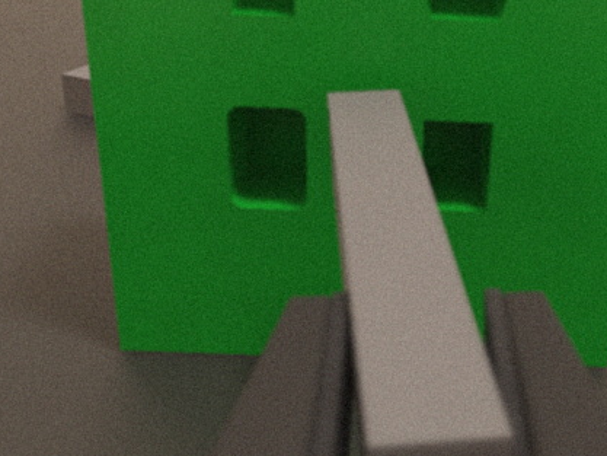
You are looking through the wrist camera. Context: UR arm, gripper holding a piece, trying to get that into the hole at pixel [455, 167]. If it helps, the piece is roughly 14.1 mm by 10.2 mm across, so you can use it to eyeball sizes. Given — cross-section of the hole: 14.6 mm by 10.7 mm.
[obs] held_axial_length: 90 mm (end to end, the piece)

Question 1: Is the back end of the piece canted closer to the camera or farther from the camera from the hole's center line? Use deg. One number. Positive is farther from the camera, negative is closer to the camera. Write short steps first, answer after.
If it were straight, the piece would be seen about 19° from end-on
It's seen about 18° from end-on
Its back end leans 19 - 18 = 1° closer to the camera, so its tip points farther from the camera
Answer: -1

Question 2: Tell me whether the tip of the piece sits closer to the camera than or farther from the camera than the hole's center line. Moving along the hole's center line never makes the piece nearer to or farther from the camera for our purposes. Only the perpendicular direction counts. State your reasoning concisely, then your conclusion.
Tip at x=365, y=139, hole at x=455, y=167
Gap along the axis ≈ 7.5 mm
Pushed straight in, it lands at x=367, y=123
Its miss has a component of 42.6 px closer to the camera
Scale that way ≈ 6.25 px/mm
Offset = 42.6 / 6.25 = 6.8 mm
Answer: Closer

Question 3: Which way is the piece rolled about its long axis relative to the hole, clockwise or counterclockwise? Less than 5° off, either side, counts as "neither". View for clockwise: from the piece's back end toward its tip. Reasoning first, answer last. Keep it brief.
Across its tip, its midline runs from x=330, y=140 to x=399, y=137
Matched to the hole, that would run from x=330, y=138 to x=399, y=139
So it's rolled about 3° counterclockwise
Answer: neither

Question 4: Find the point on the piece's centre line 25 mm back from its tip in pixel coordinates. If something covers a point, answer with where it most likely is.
x=377, y=200

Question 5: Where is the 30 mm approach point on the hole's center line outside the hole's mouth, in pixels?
x=463, y=246

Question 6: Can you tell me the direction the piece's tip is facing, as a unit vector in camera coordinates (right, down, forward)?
[-0.11, -0.48, 0.87]

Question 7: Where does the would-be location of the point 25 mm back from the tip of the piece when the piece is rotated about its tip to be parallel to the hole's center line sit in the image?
x=357, y=203
